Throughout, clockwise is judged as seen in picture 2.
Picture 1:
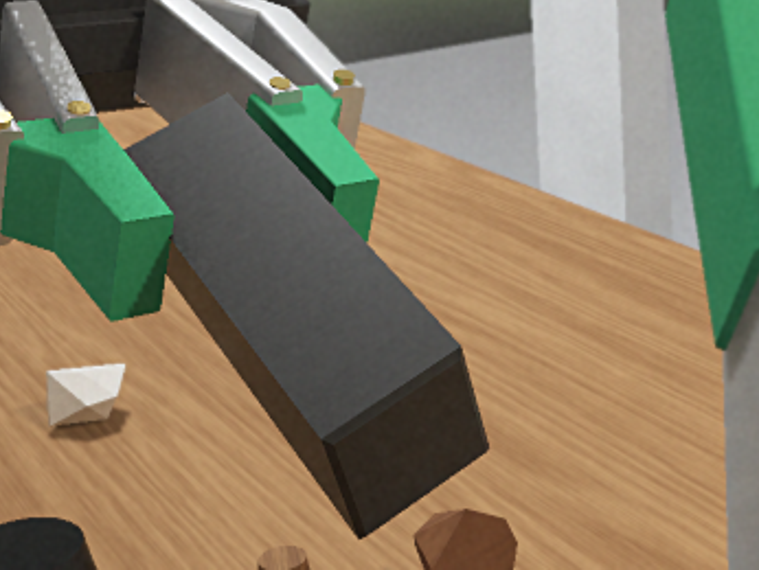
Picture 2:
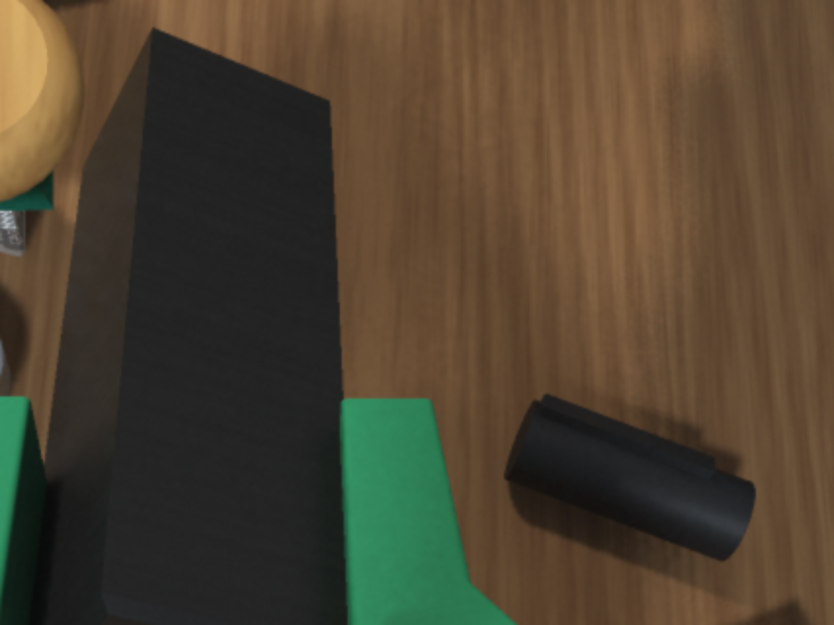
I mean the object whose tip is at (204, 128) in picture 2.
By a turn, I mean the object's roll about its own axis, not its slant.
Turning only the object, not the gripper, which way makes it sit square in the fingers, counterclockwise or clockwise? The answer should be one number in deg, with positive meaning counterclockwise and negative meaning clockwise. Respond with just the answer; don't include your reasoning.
25
